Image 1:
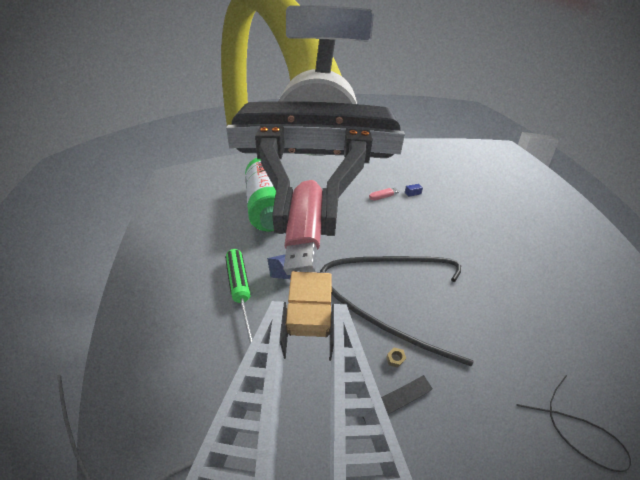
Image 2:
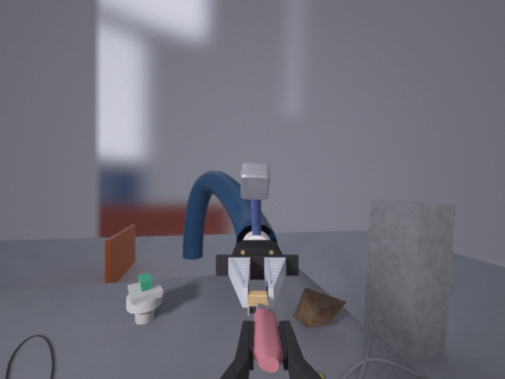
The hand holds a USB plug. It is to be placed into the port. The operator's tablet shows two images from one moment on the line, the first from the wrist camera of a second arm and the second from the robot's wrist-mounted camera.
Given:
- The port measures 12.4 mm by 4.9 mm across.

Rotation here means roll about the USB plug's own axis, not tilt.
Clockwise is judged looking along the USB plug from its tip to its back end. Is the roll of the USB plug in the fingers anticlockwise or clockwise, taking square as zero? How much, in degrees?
17 deg anticlockwise

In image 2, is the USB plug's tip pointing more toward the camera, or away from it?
Away

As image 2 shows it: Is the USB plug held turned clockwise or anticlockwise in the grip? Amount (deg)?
17 deg clockwise

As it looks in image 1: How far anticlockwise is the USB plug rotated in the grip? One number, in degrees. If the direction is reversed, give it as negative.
+17
